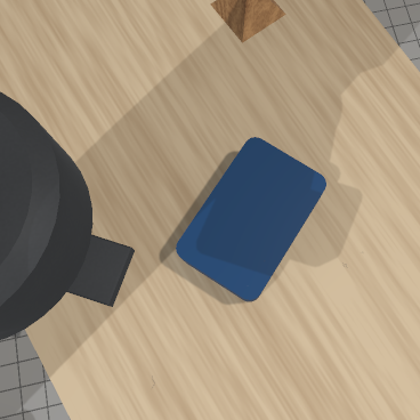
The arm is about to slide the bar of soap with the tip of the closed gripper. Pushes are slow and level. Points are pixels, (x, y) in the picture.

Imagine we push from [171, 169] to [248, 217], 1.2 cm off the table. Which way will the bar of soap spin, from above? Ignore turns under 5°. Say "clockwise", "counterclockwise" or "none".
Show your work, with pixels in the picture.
In the picture, it goes mostly right.
The center of mass is at [252, 219].
The push's line passes through the center of mass.
Pushing right, through the center of mass, slides it with almost no turn.
Answer: none
